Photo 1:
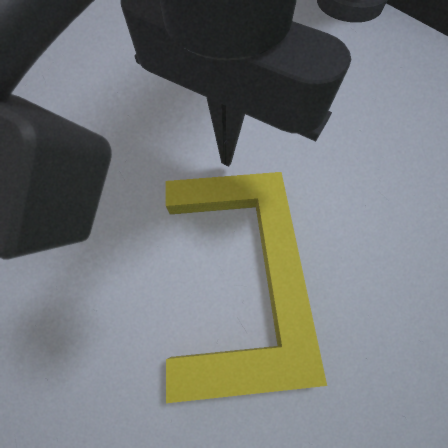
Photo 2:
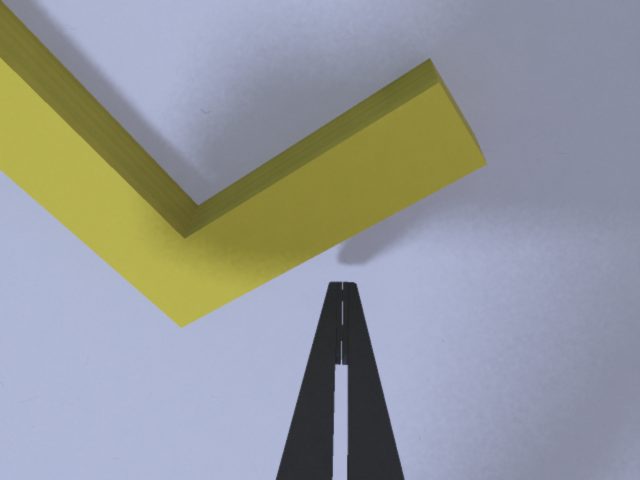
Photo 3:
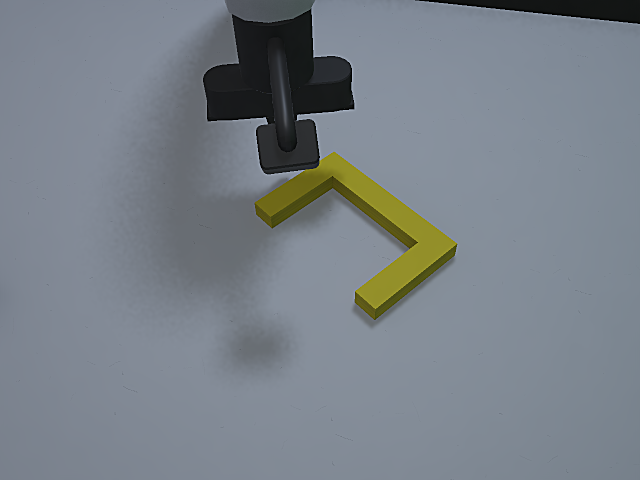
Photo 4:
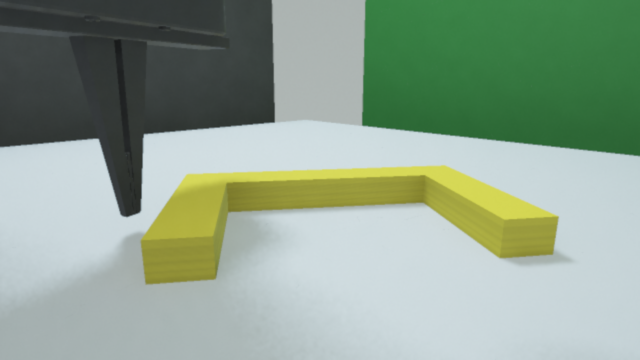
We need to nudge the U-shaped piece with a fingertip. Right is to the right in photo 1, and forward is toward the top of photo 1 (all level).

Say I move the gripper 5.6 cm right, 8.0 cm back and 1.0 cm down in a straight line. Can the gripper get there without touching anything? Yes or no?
No
